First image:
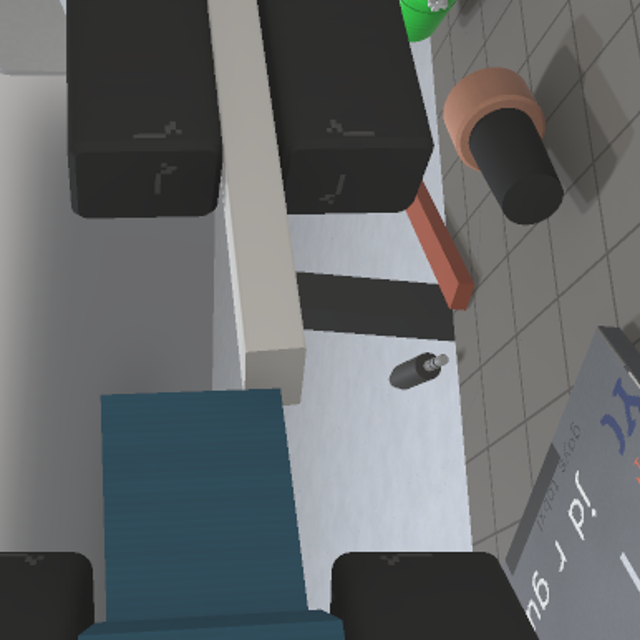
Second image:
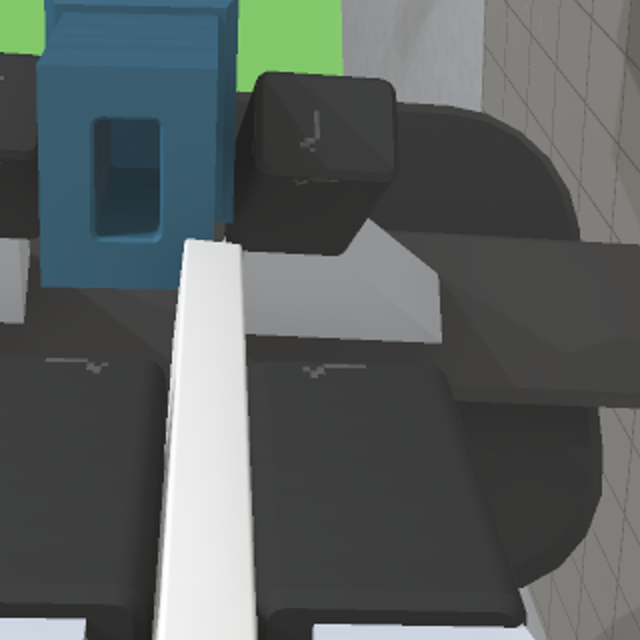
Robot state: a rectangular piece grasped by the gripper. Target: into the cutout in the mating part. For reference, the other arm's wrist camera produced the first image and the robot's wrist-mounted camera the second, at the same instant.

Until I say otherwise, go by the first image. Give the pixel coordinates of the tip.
(274, 379)
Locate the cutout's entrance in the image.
(185, 443)
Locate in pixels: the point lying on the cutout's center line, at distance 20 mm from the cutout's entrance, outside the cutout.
(168, 209)
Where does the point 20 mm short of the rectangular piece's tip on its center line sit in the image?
(244, 136)
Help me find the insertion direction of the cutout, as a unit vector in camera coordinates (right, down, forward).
[0.08, 0.86, -0.51]
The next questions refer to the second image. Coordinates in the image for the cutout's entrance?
(126, 180)
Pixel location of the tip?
(207, 294)
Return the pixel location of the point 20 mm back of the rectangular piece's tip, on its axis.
(203, 472)
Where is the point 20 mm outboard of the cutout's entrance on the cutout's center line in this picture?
(97, 328)
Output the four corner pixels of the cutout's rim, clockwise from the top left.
(93, 120), (160, 121), (159, 239), (94, 238)
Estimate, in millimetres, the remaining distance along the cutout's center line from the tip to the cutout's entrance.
0.6 mm
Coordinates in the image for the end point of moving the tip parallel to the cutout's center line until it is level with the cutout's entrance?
(207, 290)
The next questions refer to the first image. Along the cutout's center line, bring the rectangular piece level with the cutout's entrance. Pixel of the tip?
(275, 388)
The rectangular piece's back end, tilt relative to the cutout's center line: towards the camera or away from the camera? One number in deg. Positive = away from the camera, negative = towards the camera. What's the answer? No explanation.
0
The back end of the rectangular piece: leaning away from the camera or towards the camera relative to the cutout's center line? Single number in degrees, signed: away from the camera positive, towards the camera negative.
0
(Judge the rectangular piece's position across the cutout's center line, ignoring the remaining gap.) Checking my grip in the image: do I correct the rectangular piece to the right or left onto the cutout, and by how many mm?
Left, 6.2 mm
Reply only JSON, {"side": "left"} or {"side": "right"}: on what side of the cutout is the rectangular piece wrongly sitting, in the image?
{"side": "right"}
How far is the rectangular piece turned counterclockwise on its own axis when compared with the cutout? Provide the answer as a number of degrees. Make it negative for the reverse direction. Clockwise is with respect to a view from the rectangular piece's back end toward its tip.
-5
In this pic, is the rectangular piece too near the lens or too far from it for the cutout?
Too near
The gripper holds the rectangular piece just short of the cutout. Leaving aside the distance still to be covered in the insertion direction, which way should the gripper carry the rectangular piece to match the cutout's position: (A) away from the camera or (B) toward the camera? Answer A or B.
A
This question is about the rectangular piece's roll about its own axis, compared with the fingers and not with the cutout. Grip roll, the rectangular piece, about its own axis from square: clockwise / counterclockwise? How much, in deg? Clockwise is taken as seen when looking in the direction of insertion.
5° clockwise
